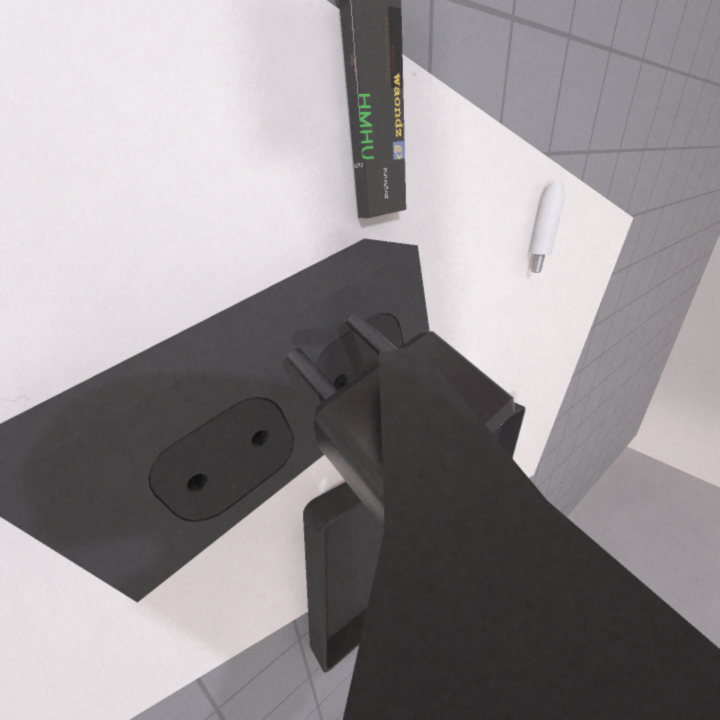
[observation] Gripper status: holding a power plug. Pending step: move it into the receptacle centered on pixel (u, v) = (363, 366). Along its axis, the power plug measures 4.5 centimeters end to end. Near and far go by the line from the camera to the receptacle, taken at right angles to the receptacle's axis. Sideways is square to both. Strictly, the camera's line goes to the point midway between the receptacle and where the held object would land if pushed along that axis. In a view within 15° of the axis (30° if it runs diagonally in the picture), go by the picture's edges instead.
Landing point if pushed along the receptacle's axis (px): [309, 327]

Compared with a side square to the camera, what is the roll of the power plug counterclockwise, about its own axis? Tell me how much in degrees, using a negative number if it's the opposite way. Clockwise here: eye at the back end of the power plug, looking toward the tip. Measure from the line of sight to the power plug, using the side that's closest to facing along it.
-24
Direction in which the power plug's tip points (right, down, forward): [-0.64, -0.64, 0.41]
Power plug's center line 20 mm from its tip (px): [374, 386]

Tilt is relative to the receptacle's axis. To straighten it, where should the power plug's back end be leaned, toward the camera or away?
It should be leaned toward the camera.

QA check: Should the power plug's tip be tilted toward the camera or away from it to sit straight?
The tip should be tilted 21° away from the camera.
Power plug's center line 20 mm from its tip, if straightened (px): [372, 361]

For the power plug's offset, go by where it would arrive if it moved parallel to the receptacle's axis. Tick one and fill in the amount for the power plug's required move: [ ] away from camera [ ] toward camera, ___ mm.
Away from camera, 26 mm

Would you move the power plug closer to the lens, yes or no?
No
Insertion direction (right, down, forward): [-0.60, -0.34, 0.72]
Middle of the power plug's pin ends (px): [323, 334]
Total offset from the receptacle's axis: 26 mm
